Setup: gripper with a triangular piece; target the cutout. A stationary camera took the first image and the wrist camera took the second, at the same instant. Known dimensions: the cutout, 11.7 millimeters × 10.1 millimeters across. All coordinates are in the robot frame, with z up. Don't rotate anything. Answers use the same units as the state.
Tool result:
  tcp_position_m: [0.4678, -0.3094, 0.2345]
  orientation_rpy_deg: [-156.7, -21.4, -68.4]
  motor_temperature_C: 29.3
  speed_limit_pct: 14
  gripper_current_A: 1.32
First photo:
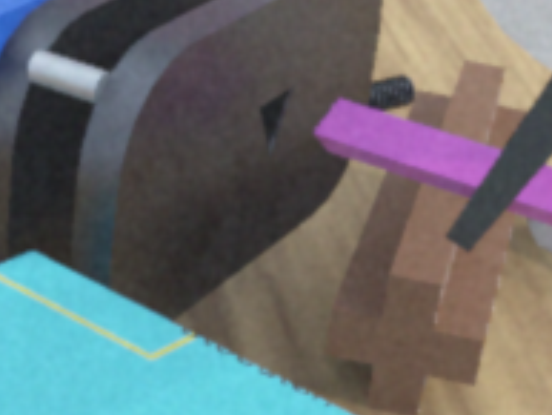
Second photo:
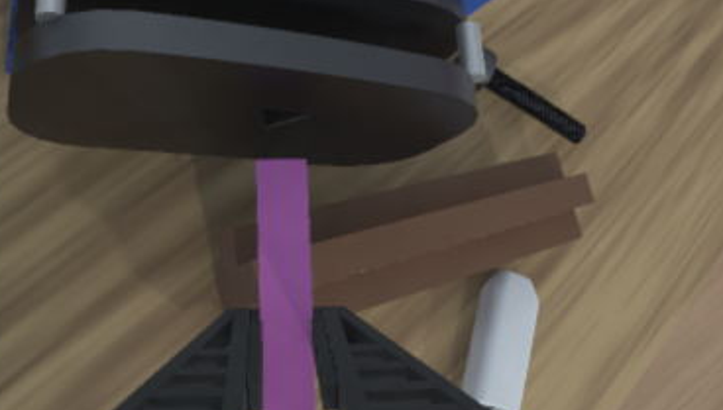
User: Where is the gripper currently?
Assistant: [0.4678, -0.3094, 0.2345]
